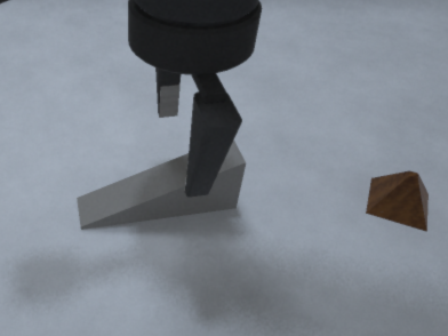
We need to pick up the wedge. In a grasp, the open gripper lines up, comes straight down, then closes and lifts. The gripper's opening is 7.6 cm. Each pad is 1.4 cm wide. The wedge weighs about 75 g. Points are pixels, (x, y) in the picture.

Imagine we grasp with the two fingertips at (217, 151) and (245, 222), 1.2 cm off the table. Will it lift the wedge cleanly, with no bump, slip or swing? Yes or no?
Yes
